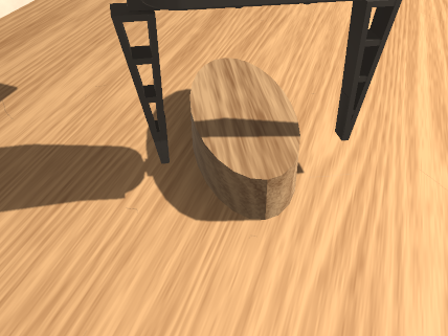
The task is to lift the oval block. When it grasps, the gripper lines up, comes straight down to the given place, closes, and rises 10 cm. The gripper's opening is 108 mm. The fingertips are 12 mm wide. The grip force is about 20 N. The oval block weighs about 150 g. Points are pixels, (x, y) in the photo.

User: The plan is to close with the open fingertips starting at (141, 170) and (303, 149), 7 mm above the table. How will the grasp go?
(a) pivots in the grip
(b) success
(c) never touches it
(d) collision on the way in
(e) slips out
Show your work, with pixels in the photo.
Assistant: Way in: clear.
The fingers overlap it by 23 mm from their tips.
Width at the pads: 66 mm
Once gripped, the pads press on it about 5° from head-on.
Weight: about 150 g
Center of mass: (242, 126), 25 mm horizontally from the middle of where it's gripped
The pads can hold that.
Answer: b
